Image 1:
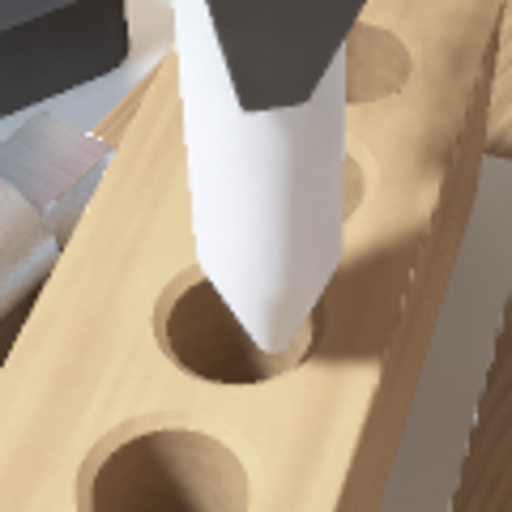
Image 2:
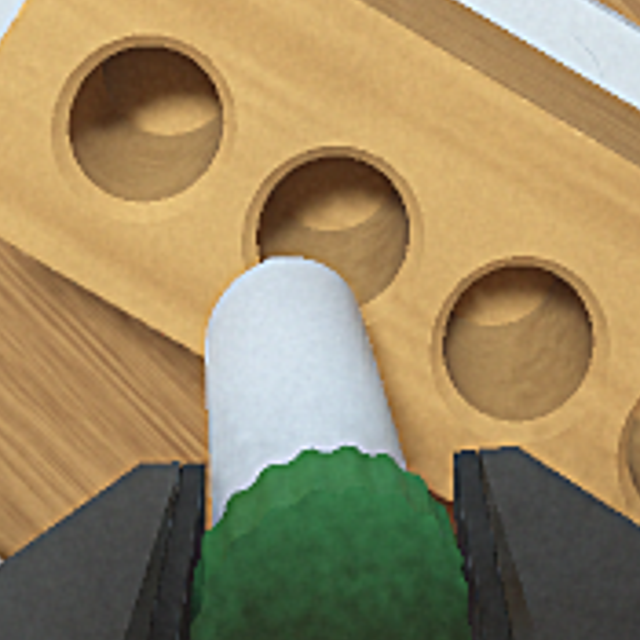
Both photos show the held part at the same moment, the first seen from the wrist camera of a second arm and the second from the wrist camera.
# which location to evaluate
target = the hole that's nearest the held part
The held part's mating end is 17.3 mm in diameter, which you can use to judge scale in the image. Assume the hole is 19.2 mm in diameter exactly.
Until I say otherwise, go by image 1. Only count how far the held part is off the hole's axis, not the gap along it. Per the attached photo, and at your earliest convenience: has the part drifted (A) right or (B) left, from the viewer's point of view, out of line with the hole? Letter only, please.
A
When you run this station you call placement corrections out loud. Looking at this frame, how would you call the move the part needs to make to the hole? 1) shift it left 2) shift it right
1
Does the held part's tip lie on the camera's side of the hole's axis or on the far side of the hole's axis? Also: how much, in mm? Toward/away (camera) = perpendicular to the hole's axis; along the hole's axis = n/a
6.3 mm to the camera's side
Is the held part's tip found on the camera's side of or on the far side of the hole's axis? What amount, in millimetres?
6.3 mm to the camera's side
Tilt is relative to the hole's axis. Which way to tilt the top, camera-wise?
Toward the camera.
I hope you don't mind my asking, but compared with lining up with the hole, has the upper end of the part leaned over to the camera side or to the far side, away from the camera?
Far side
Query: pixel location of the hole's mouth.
[239, 317]
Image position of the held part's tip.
[274, 341]
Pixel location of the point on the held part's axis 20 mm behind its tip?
[269, 217]
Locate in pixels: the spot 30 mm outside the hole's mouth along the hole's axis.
[231, 145]
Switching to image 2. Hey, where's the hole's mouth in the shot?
[333, 239]
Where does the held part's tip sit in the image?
[274, 275]
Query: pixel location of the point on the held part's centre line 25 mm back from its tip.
[292, 384]
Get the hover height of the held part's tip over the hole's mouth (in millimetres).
2.8
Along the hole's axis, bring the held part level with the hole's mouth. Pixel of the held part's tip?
[275, 265]
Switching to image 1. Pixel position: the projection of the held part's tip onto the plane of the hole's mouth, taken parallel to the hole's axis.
[274, 355]
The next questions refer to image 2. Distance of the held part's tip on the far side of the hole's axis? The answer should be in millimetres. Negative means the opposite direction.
3.2
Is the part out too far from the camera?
Yes
